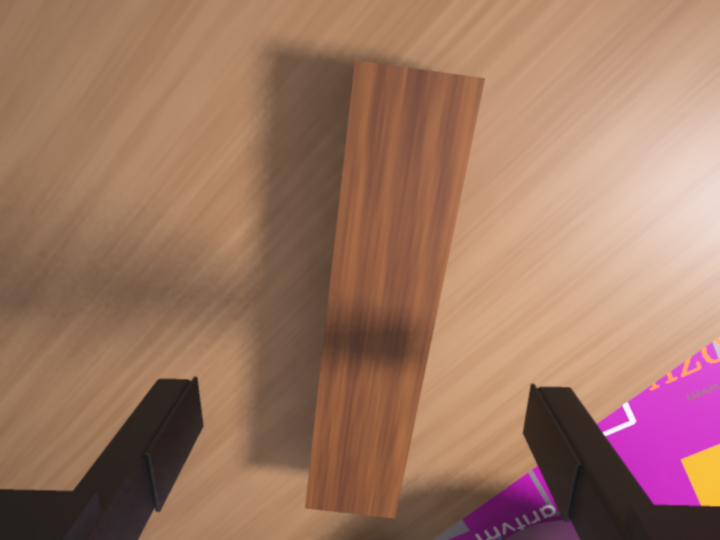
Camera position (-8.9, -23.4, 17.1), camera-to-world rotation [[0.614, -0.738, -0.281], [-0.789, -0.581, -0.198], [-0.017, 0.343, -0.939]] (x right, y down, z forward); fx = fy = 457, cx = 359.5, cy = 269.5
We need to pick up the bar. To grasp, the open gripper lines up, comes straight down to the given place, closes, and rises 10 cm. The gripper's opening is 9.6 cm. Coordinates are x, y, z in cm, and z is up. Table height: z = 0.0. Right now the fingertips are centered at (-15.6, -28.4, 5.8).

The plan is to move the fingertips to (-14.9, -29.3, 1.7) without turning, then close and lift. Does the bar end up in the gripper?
Yes.

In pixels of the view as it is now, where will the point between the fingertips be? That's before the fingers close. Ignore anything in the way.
(393, 338)

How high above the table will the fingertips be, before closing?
1.7 cm
